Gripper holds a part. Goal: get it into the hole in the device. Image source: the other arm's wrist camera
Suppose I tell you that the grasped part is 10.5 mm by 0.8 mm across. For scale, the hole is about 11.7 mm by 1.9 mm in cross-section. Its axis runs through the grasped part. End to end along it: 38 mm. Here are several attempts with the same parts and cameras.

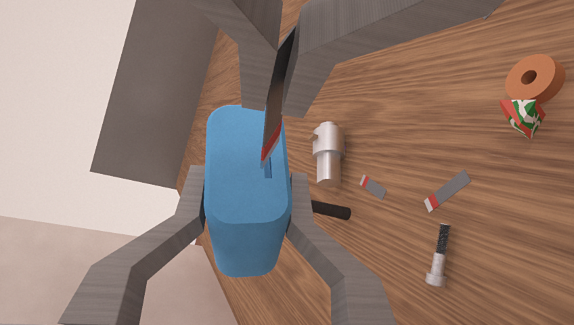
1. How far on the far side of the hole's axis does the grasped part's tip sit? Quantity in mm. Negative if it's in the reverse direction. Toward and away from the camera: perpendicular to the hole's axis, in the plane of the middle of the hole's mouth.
-1.4

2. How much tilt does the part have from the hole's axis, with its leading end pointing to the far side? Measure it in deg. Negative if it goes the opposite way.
0

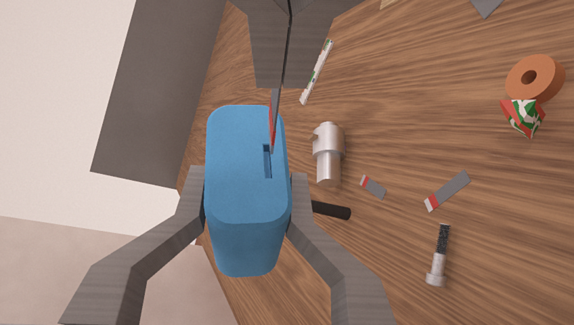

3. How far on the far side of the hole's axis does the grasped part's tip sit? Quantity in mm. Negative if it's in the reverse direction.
0.0

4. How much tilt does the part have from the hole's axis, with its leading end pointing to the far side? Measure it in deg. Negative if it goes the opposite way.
0

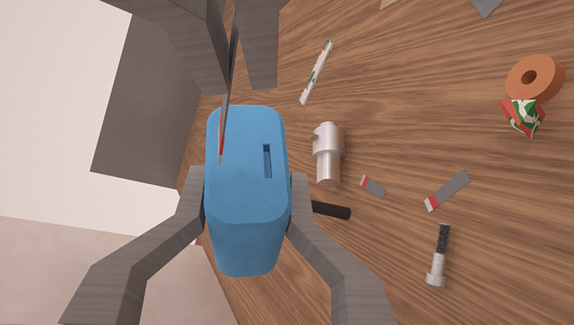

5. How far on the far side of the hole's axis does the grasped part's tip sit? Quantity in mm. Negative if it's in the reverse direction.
-4.1

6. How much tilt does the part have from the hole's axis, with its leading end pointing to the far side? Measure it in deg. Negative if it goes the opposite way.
-4

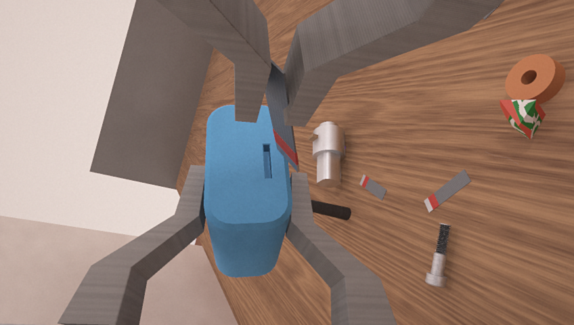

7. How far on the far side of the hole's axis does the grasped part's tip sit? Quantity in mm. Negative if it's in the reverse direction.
0.9

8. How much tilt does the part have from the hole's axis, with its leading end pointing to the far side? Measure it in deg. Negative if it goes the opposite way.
2

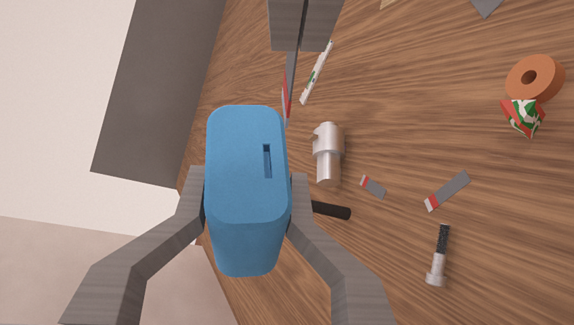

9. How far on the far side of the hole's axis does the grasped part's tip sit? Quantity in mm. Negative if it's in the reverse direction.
4.6

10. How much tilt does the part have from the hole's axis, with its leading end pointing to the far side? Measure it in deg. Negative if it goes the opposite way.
1

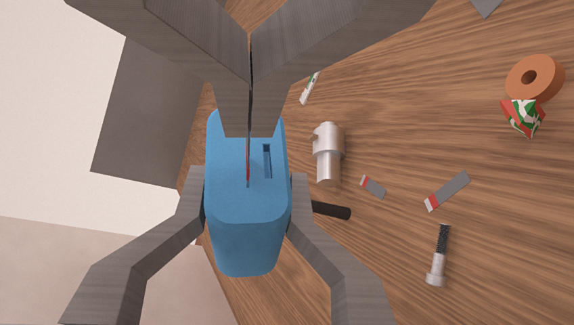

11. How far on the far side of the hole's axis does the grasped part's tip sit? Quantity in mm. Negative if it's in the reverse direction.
-4.3

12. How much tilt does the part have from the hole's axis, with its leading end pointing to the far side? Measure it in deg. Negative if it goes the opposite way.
0
